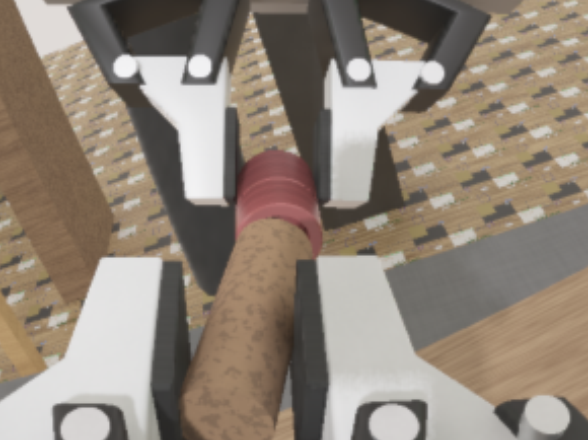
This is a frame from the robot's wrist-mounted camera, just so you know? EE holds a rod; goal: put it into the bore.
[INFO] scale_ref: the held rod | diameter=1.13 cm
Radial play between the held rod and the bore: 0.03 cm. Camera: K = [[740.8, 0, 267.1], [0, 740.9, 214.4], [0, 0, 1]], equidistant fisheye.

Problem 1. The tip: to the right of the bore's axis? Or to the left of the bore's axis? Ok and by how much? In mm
left, 1.0 mm

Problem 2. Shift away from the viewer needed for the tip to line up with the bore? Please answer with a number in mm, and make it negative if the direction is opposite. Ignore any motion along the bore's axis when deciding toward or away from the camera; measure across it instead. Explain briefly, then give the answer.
Tip at [274, 251], bore at [279, 241]
Gap along the axis ≈ 29.9 mm
Pushed straight in, it lands at [268, 159]
Its miss has a component of 83.4 px toward the viewer
Scale that way ≈ 4.67 px/mm
Offset = 83.4 / 4.67 = 17.9 mm
Answer: 17.9

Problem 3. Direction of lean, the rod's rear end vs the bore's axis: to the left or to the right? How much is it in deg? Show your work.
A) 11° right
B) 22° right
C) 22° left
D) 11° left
Tip at [274, 251]
30 mm back along its center line: [231, 397]
If it were straight, that would be at [282, 399]
The difference has a component of 50.9 px to the left
At about 8.88 px/mm, that's 50.9 / 8.88 = 5.7 mm
Its rear end leans asin(5.7 / 30) = 11° that way, so its tip points to the right
Answer: D
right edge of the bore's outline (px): [310, 239]
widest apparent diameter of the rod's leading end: 78 px
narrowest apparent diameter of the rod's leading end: 63 px
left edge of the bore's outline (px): [248, 243]
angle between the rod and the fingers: 15°
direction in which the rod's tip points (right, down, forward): [0.17, -0.51, 0.84]
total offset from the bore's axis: 17.9 mm
